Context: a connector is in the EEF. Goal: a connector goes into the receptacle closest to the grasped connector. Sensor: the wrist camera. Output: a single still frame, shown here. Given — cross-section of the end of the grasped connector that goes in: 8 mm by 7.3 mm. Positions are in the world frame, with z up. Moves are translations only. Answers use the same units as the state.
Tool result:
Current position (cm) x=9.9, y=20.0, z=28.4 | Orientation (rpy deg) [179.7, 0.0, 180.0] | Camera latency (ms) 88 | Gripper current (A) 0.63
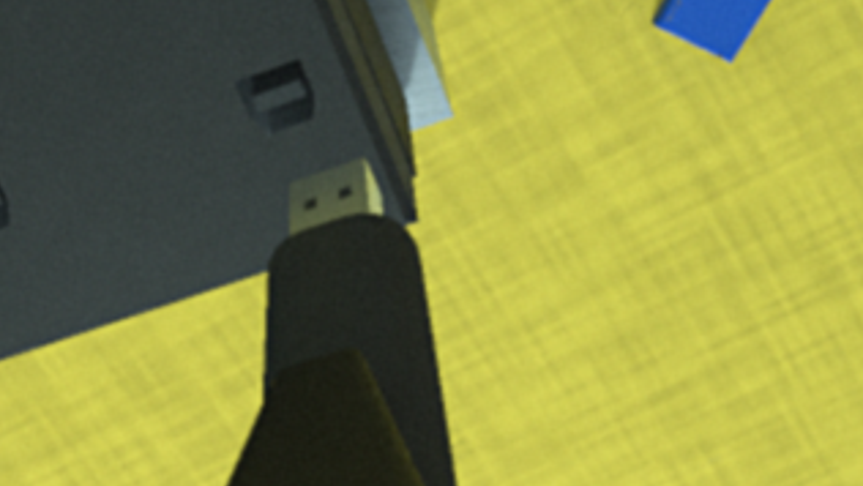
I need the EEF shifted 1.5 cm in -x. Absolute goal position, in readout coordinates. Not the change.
x=8.4, y=20.0, z=28.4
